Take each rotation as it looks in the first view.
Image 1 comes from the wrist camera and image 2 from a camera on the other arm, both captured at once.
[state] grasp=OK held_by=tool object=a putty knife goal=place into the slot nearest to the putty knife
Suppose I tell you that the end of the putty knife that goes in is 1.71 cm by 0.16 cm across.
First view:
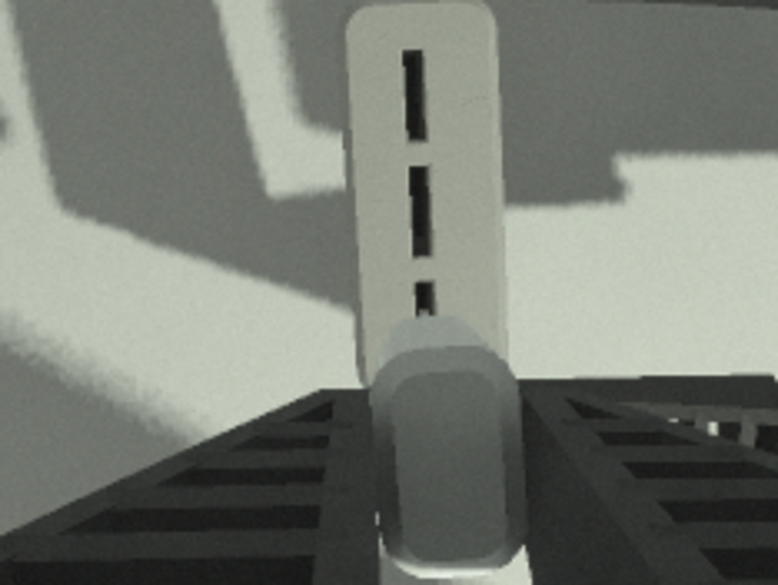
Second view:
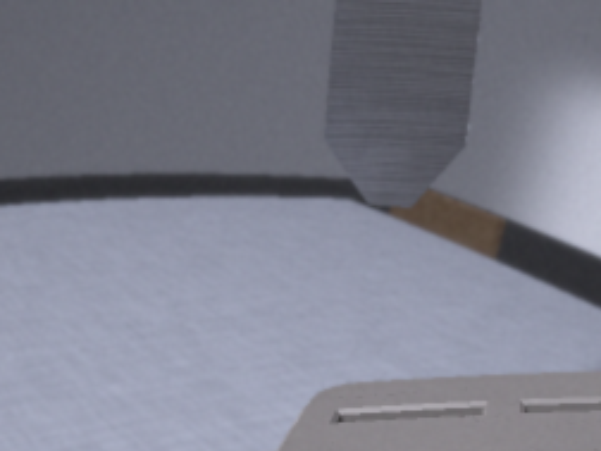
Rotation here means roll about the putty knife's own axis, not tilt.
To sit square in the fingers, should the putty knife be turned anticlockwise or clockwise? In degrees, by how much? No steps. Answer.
Clockwise, 4°
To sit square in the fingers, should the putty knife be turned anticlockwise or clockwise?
Clockwise
